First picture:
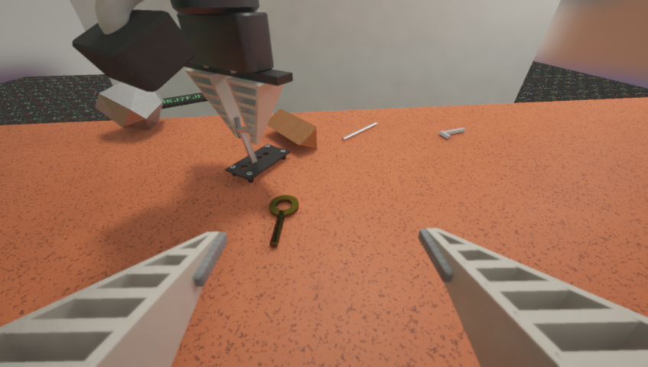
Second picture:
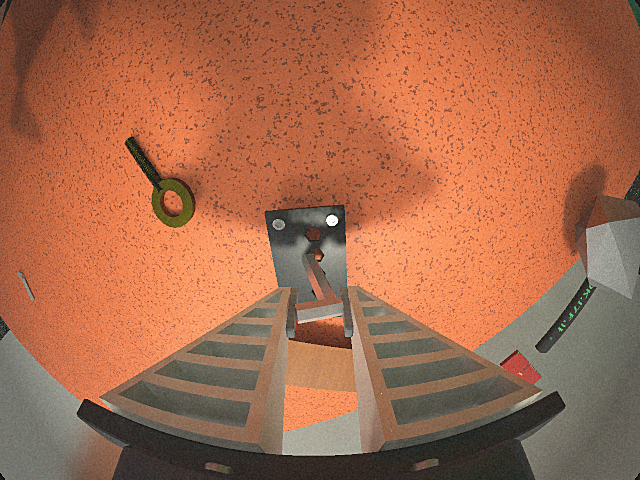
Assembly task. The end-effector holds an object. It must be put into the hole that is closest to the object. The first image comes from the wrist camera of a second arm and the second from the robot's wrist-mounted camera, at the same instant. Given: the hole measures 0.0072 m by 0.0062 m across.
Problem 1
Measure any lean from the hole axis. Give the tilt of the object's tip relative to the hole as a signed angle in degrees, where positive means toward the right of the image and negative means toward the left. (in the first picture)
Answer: +9°
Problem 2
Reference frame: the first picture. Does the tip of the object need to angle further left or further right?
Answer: Further left
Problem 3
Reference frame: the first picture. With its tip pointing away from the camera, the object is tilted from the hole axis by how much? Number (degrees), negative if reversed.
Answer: -12
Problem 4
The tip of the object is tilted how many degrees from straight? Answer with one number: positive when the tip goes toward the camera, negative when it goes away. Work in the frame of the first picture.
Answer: +12°
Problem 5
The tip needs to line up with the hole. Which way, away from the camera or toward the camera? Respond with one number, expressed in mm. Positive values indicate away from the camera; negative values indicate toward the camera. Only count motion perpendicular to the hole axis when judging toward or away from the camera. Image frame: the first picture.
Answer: 2
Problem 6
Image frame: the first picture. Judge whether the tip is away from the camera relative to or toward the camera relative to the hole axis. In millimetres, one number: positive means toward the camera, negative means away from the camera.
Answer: 2
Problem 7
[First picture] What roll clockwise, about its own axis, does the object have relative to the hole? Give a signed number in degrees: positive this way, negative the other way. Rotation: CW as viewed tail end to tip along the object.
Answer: 4
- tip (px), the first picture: [254, 162]
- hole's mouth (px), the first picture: [251, 162]
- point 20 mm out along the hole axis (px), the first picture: [247, 144]
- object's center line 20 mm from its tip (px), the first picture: [247, 143]
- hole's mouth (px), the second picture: [315, 255]
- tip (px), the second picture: [308, 259]
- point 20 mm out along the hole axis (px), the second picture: [315, 282]
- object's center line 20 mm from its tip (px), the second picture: [320, 284]
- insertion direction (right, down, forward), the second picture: [-0.01, -0.44, 0.90]
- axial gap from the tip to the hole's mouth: 1 mm
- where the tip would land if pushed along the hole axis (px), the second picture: [308, 258]
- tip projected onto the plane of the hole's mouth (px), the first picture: [254, 162]
